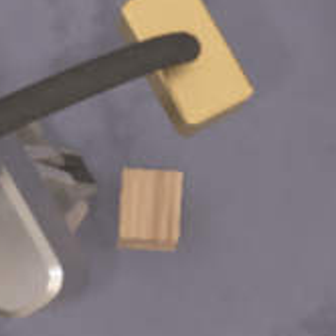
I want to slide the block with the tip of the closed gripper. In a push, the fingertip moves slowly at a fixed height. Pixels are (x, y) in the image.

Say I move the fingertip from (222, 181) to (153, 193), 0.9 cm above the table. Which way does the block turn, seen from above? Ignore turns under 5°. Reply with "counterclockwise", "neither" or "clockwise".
counterclockwise
